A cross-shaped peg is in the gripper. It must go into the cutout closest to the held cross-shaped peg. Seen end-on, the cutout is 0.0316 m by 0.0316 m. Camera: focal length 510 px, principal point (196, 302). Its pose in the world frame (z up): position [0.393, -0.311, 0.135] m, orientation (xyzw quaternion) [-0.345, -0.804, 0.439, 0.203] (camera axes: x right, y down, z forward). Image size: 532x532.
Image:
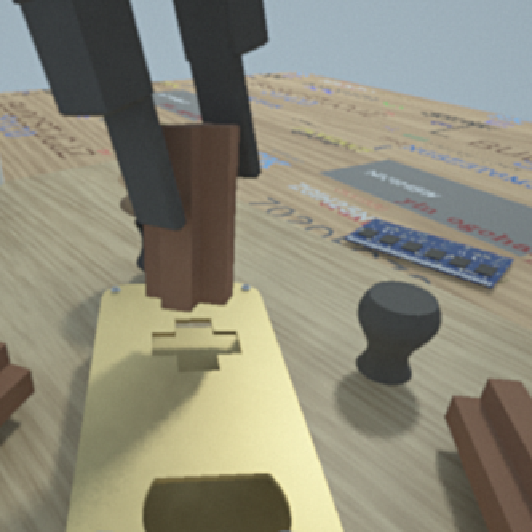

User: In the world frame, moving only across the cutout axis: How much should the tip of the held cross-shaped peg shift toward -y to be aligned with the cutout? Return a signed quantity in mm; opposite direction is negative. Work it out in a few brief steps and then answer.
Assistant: Move to the right ≈ 2.6 mm, along [-0.67, 0.74, 0.00]
Move away from the viewer ≈ 0.3 mm, along [-0.74, -0.67, 0.00]
y: 2.6 × 0.74 + 0.3 × -0.67 = 1.7 mm
Answer: -1.7

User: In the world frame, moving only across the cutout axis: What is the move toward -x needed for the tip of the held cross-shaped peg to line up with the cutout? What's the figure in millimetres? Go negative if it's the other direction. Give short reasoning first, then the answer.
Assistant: Move to the right ≈ 2.6 mm, along [-0.67, 0.74, 0.00]
Move away from the viewer ≈ 0.3 mm, along [-0.74, -0.67, 0.00]
x: 2.6 × -0.67 + 0.3 × -0.74 = -2.0 mm
Answer: 2.0

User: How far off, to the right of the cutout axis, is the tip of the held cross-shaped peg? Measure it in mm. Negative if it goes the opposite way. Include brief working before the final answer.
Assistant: Tip at (189, 297), cutout at (195, 342)
Gap along the axis ≈ 19.3 mm
Pushed straight in, it lands at (188, 343)
Its miss has a component of 7.2 px to the left
Scale that way ≈ 2.79 px/mm
Offset = 7.2 / 2.79 = 2.6 mm
Answer: -2.6

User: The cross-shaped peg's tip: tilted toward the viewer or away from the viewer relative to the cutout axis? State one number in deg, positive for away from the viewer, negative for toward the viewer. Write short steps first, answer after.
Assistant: If it were straight, the cross-shaped peg would be seen about 58° from end-on
It's seen about 70° from end-on
Its rear end leans 70 - 58 = 12° away from the viewer, so its tip points toward the viewer
Answer: -12

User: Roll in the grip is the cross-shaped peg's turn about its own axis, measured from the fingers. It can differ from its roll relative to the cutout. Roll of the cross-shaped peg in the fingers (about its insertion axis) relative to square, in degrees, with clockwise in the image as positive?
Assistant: -26°

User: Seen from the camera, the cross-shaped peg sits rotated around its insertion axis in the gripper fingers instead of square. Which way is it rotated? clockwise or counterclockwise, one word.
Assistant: counterclockwise

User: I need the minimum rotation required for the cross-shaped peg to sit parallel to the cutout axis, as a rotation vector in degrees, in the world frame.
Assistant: [-8, 8, 0]

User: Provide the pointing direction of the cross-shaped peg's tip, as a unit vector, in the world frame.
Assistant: [0.13, 0.15, -0.98]

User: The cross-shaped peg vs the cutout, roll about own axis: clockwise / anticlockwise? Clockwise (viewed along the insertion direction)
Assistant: Clockwise

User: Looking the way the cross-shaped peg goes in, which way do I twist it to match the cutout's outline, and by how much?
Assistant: Counterclockwise, 22°
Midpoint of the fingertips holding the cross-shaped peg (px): (201, 199)
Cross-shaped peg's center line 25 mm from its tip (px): (189, 224)
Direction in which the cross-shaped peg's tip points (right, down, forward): [0.00, 0.93, 0.36]
